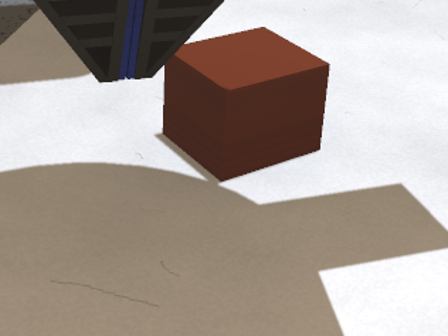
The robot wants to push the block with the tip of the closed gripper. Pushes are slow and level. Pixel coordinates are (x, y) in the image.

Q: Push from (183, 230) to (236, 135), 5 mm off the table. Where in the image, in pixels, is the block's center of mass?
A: (243, 99)

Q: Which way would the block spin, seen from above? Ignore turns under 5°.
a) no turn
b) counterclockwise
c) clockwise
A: a
